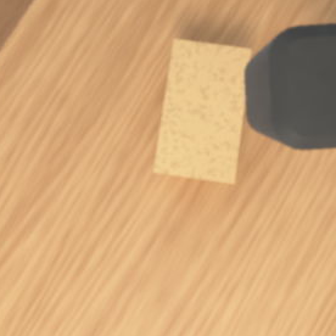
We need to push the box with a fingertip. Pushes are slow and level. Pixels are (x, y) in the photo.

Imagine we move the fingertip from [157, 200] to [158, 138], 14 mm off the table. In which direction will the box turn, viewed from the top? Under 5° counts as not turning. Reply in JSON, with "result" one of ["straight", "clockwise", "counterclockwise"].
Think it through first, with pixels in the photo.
In the photo, it goes mostly up.
The center of mass is at [203, 112].
The push's line passes left of the center of mass.
Pushing up, left of the center of mass, turns it clockwise.
Answer: {"result": "clockwise"}
